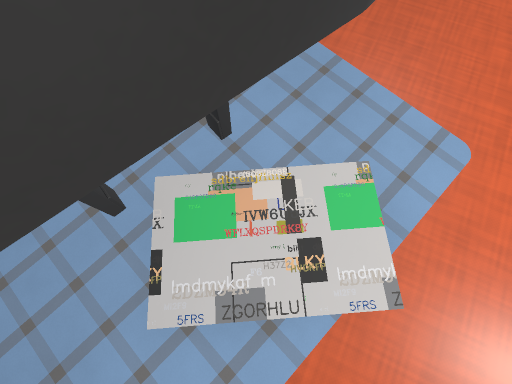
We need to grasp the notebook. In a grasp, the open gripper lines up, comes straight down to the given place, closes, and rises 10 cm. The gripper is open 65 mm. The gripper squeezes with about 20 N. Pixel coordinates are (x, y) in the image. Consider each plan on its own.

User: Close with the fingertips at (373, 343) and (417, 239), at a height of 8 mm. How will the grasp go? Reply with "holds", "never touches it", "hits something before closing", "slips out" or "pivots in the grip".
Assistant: slips out

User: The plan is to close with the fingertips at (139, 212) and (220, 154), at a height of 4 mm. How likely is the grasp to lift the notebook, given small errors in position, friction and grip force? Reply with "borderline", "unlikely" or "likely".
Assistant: unlikely
